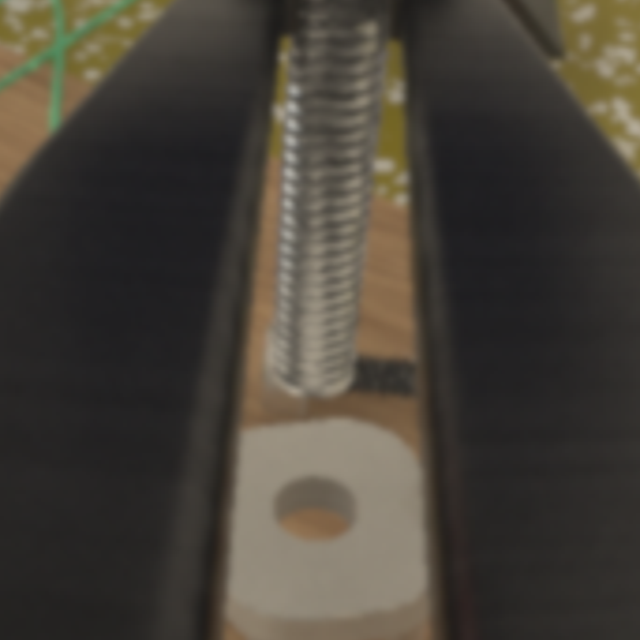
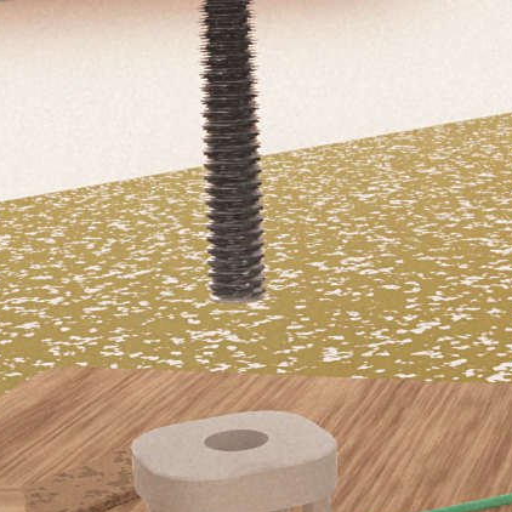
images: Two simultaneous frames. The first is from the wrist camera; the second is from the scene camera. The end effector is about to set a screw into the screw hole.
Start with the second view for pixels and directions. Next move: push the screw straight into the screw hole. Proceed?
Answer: No. Move the screw 1.7 mm to the left and 1.3 mm toward the viewer. Then push it straight in.
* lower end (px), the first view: [312, 372]
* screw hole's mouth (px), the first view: [315, 508]
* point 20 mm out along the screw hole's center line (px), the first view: [319, 410]
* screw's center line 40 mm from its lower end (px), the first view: [334, 90]
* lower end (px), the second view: [237, 297]
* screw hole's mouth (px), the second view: [236, 440]
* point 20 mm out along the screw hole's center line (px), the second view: [229, 328]
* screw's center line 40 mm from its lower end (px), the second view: [228, 49]
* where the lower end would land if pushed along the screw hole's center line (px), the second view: [246, 437]
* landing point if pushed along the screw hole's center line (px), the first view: [307, 496]
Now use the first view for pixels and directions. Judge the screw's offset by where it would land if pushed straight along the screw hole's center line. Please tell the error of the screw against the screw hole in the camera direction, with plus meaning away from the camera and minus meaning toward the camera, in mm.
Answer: +1.9 mm
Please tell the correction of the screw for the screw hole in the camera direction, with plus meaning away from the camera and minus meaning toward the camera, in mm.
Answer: -1.9 mm
